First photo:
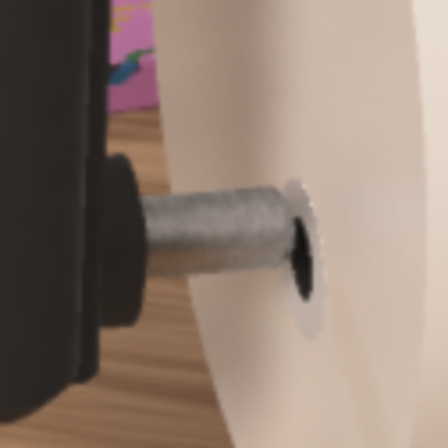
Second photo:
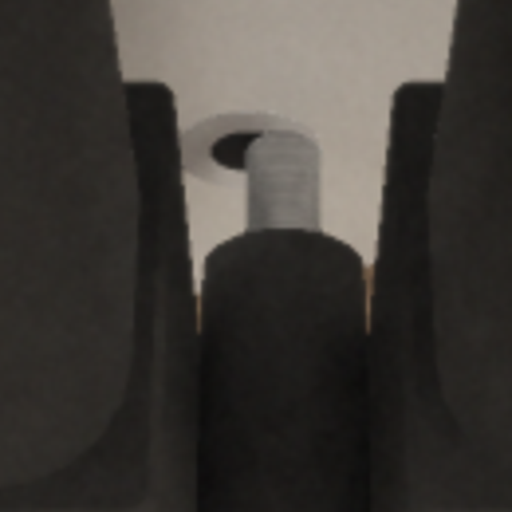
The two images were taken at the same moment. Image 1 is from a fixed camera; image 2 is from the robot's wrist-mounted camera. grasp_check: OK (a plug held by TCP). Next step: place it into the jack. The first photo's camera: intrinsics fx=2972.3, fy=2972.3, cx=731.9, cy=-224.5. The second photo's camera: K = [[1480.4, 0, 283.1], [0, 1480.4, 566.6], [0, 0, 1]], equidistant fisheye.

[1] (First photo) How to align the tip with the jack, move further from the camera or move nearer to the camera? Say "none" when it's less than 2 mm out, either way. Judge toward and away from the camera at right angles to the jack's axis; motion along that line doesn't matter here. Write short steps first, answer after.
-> The first photo: tip at (286, 225), jack at (301, 258)
The second photo: tip at (283, 144), jack at (248, 151)
Let g be the gap along the axis, d the offset away from the first photo's camera, and s the offset downward in the first photo
s ≈ -2.4 mm
In the first photo it looks 0.8 mm out along the axis: 0.97 g + 0.26 d = 0.8
In the second photo it looks 2.6 mm across the axis (right is positive): -0.9 d + 0.44 s = 2.6
Solving: g = 1.9 mm, d = -4.1 mm
So: Further
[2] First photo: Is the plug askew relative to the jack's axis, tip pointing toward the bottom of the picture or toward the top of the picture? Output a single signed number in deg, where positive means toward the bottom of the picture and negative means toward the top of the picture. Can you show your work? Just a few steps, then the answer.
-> Tip at (286, 225)
10 mm back along its center line: (140, 238)
If it were straight, that would be at (141, 245)
The difference has a component of 6.8 px toward the top of the picture
At about 15.1 px/mm, that's 6.8 / 15.1 = 0.5 mm
Its rear end leans asin(0.5 / 10) = 3° that way, so its tip points toward the bottom of the picture
So: 3
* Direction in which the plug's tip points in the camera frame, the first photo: [0.91, -0.02, 0.41]
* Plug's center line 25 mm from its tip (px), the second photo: (283, 452)
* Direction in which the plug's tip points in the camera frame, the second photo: [0.00, -0.94, 0.33]
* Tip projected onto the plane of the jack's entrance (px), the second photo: (283, 124)
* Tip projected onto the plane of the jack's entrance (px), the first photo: (313, 222)
